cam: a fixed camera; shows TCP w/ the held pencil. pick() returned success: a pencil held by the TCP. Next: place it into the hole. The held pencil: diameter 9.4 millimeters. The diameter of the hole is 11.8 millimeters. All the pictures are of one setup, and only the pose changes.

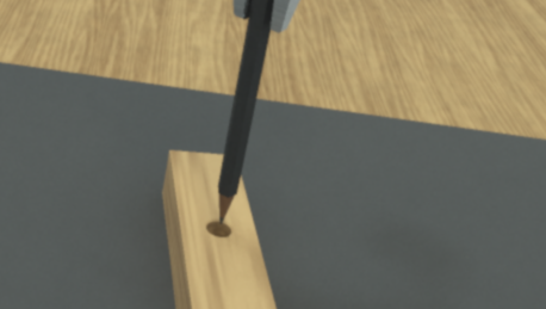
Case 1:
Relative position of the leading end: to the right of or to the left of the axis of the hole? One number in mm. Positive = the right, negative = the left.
0
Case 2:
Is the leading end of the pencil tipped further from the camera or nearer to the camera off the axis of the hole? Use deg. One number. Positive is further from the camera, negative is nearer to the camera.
10
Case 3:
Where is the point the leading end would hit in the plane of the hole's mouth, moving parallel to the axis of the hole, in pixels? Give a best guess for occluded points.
[219, 228]

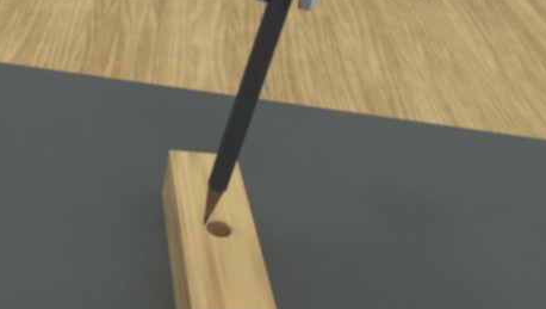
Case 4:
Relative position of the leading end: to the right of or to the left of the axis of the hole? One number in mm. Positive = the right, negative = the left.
-7
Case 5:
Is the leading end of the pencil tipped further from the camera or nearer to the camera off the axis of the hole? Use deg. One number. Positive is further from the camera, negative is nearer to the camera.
-3
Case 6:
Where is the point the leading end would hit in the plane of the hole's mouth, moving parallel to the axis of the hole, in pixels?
[203, 226]

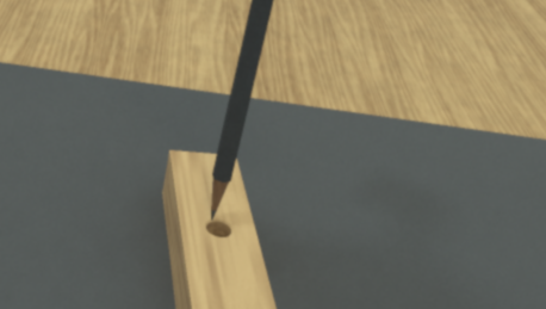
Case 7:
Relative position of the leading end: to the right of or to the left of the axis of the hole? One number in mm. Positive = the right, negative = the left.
-4
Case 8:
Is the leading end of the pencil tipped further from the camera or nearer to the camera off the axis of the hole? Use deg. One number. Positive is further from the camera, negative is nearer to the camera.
-9
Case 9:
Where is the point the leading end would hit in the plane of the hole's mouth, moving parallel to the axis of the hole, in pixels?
[211, 220]

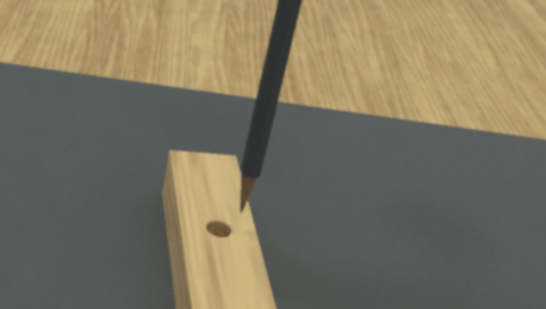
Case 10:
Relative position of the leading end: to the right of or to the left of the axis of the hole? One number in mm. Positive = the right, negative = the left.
8
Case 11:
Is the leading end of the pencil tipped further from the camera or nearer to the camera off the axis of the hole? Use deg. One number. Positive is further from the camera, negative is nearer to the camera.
0
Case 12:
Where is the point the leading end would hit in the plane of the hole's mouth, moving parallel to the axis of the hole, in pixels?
[236, 230]

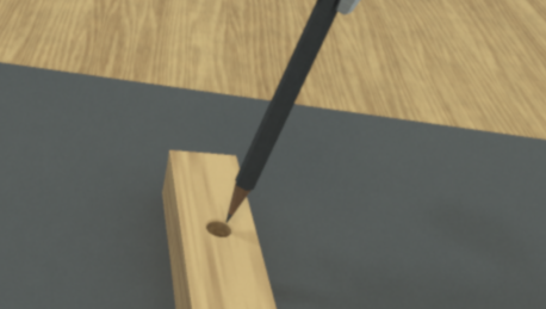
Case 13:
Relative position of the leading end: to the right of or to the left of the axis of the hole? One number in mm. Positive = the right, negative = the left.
3
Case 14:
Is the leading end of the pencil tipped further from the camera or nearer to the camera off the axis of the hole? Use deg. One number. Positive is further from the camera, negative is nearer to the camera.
-3
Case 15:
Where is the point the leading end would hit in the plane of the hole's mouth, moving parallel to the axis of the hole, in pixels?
[224, 231]
